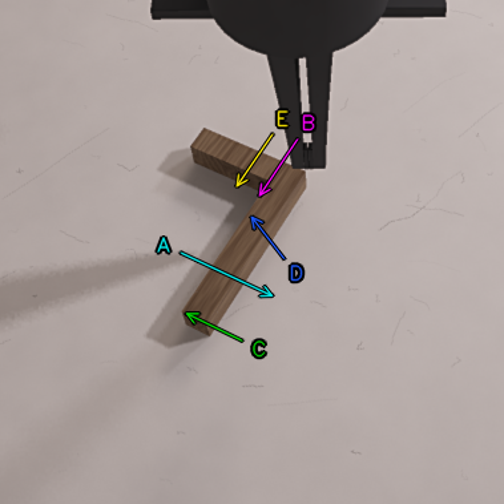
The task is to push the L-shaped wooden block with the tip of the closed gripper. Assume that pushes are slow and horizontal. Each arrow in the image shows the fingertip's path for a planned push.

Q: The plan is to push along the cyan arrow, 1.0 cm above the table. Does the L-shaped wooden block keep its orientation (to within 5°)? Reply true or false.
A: false

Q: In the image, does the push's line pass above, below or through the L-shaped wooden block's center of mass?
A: Below it

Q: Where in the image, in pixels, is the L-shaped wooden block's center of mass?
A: (244, 217)

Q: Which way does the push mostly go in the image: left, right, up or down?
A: right

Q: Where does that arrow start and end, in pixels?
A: From (180, 252) to (271, 295)
